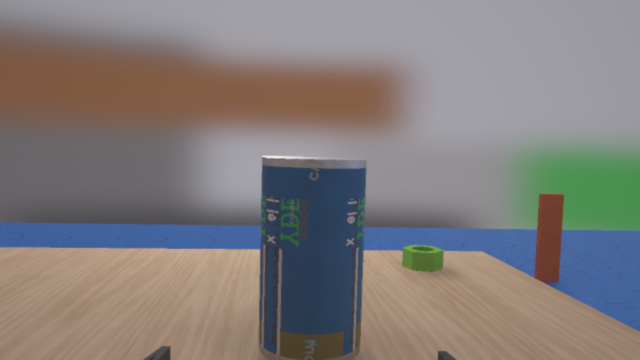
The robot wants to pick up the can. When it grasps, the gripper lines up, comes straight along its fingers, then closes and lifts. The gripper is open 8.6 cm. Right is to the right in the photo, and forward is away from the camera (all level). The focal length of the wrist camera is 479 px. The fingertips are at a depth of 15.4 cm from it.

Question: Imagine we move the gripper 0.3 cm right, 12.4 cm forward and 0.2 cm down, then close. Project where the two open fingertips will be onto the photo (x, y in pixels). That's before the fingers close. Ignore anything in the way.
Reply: (242, 265) and (390, 269)

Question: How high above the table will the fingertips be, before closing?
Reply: 5.9 cm

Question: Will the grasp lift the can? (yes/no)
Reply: no
